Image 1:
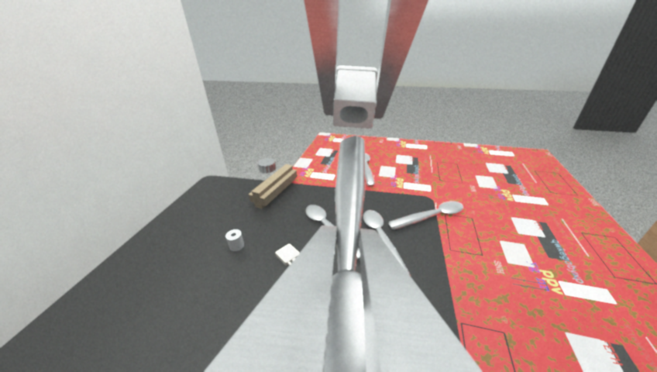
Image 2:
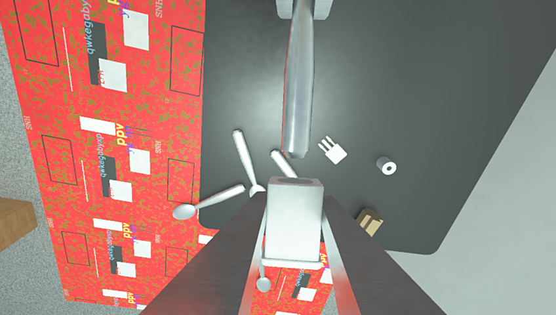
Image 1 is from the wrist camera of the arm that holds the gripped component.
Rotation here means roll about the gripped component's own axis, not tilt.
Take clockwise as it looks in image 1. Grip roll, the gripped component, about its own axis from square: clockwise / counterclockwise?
Counterclockwise
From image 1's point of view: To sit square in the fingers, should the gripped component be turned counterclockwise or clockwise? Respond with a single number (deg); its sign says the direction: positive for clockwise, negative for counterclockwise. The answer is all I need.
+23
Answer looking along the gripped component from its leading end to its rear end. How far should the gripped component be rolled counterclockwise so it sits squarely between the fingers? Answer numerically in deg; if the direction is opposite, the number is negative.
+23
